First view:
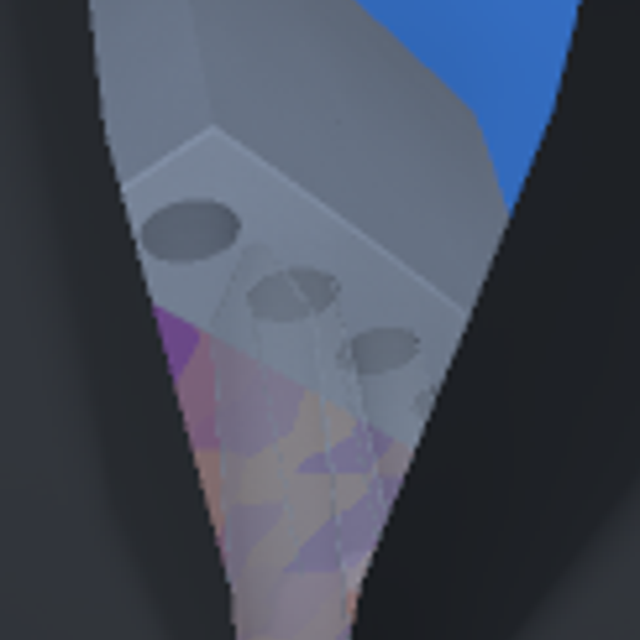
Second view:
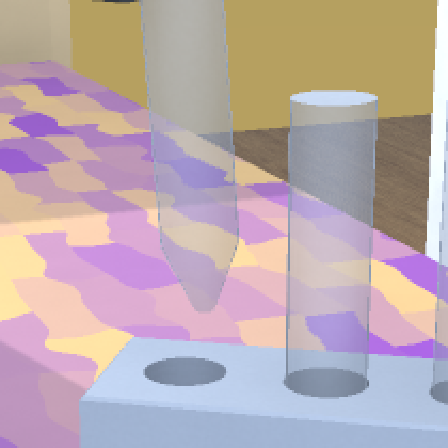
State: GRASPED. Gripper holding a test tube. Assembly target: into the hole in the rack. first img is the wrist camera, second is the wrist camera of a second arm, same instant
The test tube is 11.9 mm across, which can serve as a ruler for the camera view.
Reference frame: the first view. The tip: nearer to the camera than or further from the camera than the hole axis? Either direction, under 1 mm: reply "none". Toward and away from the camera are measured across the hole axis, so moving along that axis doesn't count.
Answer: Nearer
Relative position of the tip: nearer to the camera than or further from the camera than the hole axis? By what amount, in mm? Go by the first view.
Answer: 3.5 mm nearer
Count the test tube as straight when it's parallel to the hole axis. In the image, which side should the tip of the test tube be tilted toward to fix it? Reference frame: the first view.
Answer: Left
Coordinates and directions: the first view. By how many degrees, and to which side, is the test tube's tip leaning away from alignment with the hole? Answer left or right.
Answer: 5 degrees, right
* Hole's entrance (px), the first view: [190, 232]
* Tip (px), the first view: [256, 250]
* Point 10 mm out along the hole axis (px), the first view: [200, 295]
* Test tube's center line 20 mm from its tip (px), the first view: [269, 389]
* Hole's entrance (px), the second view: [185, 371]
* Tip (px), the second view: [204, 309]
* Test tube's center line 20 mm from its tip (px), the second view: [195, 184]
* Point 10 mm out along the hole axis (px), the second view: [184, 308]
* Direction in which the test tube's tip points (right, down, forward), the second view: [0.10, 0.92, 0.38]
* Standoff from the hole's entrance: 7.3 mm
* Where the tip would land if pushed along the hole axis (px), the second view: [204, 354]
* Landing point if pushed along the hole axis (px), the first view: [247, 204]
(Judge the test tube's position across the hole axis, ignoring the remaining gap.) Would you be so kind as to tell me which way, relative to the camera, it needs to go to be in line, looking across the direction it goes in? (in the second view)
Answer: Toward the camera
